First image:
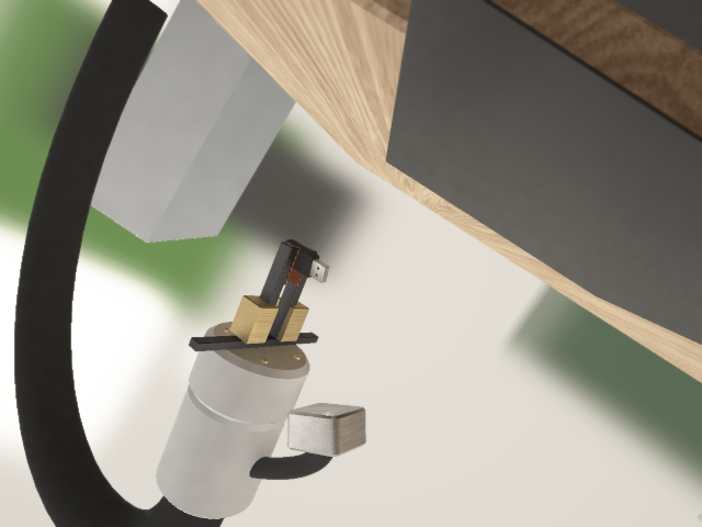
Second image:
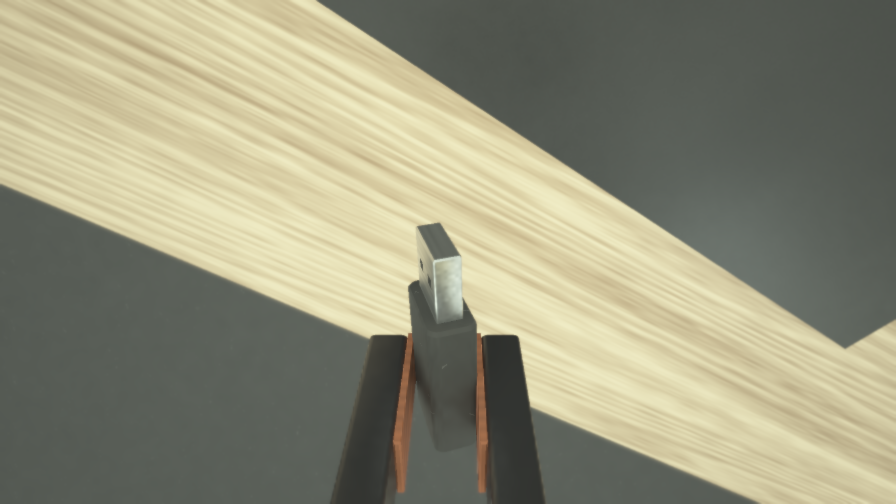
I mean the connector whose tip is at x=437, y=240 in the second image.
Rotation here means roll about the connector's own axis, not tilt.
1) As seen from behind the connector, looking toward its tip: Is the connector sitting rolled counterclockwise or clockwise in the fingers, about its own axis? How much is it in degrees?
17.1 degrees clockwise
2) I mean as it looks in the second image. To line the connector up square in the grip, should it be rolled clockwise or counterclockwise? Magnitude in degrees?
17.1 degrees clockwise
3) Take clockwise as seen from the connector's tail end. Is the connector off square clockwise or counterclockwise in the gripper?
clockwise
